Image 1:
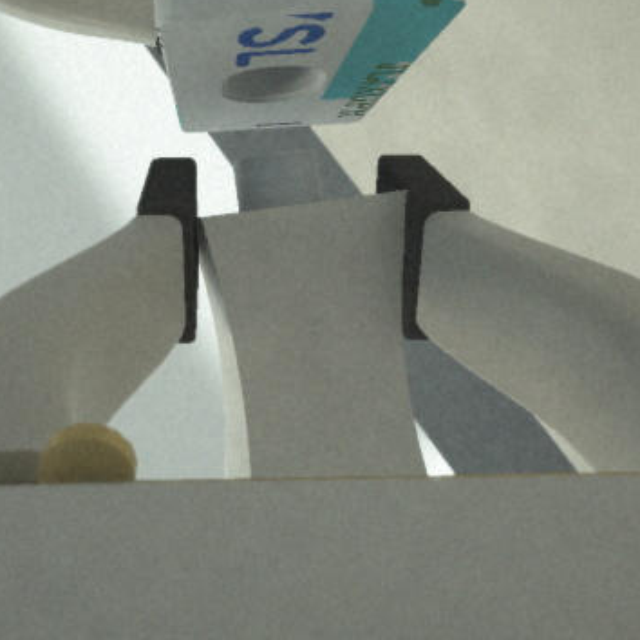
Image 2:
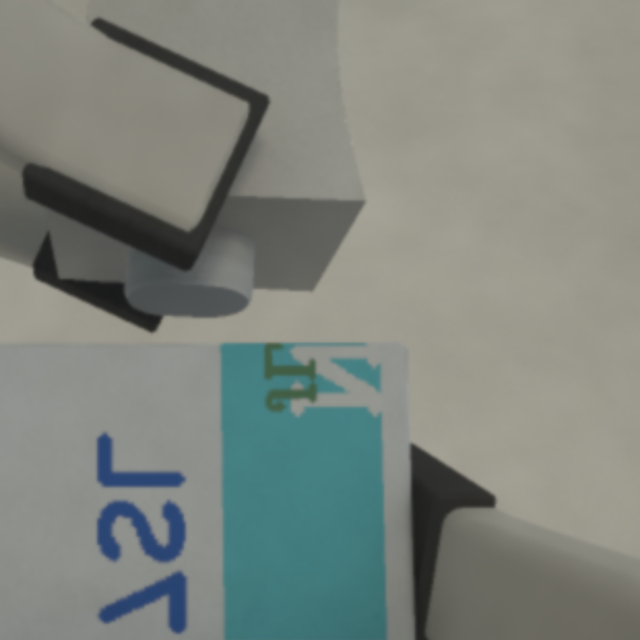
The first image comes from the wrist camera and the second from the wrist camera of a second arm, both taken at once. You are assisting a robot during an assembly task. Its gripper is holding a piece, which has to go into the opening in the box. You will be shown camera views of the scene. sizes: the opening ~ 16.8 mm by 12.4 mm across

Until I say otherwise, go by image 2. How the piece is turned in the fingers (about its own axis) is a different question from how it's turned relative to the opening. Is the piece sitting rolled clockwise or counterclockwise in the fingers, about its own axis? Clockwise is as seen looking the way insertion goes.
clockwise
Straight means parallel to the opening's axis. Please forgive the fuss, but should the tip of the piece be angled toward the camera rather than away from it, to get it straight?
No
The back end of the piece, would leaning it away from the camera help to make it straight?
No
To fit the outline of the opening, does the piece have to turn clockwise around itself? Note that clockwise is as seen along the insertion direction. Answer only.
no
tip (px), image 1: (272, 156)
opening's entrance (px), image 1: (272, 86)
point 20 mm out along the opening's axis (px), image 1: (283, 231)
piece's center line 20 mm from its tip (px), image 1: (291, 292)
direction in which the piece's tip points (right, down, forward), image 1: [-0.13, -0.99, 0.01]
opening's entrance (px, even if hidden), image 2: (134, 370)
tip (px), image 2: (187, 301)
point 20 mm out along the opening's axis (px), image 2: (133, 213)
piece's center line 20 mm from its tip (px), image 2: (197, 152)
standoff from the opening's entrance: 0.86 cm
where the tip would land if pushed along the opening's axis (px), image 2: (188, 369)
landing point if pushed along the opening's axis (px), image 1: (268, 98)
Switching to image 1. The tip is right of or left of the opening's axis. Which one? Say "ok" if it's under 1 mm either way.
ok
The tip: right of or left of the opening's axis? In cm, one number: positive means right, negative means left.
-0.07
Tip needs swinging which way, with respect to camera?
Away from the camera.
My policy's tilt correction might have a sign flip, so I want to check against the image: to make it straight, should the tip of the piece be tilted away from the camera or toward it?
The tip should be tilted away from the camera.
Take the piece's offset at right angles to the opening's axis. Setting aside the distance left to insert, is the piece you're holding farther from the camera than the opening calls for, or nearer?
Farther
